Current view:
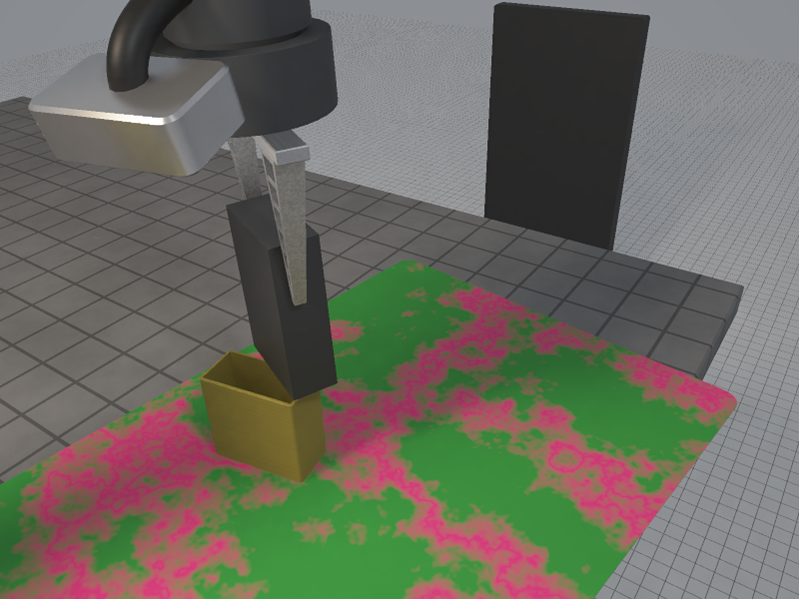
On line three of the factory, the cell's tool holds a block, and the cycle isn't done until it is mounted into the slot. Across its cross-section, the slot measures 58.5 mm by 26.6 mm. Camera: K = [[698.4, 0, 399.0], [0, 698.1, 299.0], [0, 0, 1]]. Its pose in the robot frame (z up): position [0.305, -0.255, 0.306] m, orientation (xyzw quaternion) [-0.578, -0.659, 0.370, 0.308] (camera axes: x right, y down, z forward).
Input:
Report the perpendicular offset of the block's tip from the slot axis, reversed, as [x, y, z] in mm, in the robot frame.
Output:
[-1.1, -22.3, 0.0]
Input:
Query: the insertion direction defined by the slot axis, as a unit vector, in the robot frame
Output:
[0.00, 0.00, -1.00]
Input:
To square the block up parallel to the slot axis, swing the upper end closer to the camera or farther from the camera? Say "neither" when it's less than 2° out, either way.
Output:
neither
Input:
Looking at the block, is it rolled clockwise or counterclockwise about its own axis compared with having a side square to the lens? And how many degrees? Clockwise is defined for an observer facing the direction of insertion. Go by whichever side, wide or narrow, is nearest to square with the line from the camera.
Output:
counterclockwise, 18°
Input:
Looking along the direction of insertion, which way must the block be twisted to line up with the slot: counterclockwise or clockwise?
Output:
counterclockwise
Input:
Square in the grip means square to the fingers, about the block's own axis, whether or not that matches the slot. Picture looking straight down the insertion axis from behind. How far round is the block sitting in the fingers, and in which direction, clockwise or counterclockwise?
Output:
6° counterclockwise
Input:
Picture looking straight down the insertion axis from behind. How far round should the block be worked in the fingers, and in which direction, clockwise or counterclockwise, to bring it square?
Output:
6° clockwise
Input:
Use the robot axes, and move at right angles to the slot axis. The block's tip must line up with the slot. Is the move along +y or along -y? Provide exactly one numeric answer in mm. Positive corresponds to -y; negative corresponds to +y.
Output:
+22.3
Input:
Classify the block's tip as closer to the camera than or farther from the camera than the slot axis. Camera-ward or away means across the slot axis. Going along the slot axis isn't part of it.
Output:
closer
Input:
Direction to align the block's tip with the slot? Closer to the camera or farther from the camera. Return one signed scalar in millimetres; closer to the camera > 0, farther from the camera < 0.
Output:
-9.2
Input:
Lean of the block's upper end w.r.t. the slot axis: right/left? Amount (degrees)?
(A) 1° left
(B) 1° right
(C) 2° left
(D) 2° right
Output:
C
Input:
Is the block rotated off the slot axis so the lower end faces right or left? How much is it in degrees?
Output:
right, 2°
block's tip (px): (294, 364)
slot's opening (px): (258, 376)
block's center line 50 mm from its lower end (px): (281, 287)
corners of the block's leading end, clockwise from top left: (254, 346), (294, 331), (337, 383), (293, 401)
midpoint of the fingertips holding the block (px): (279, 270)
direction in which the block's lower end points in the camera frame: [0.05, 0.84, 0.55]
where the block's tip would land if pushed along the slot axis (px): (296, 380)
